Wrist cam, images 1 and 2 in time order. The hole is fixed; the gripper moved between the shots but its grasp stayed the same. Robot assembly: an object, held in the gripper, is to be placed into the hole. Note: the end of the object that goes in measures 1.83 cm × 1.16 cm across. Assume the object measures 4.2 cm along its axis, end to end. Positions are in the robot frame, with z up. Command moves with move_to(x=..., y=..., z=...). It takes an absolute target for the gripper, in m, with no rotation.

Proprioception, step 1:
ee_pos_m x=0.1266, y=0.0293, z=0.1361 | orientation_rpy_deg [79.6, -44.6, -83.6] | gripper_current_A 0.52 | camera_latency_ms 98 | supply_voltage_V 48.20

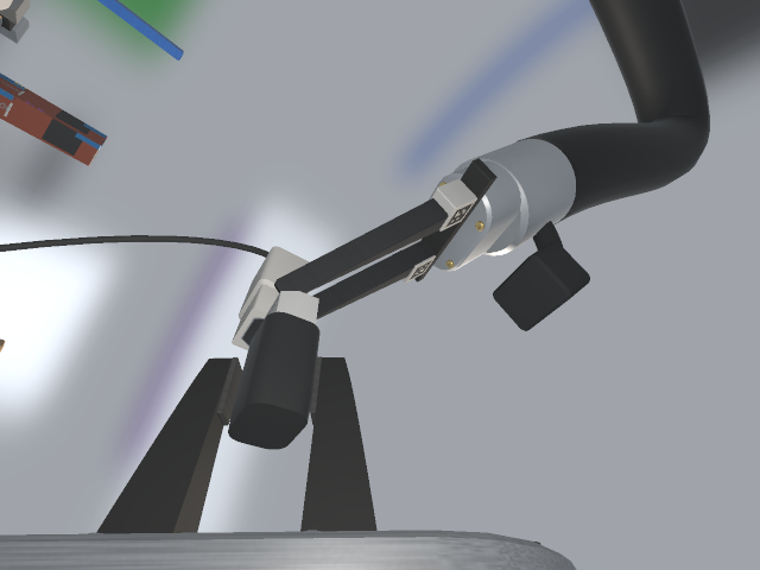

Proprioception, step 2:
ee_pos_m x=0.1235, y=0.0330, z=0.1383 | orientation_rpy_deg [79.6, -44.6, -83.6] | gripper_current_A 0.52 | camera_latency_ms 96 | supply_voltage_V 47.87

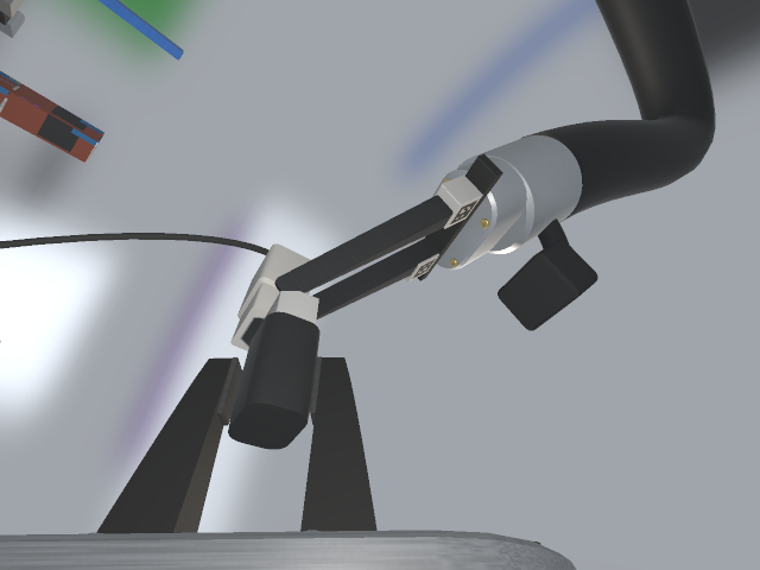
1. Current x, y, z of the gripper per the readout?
x=0.1235, y=0.0330, z=0.1383
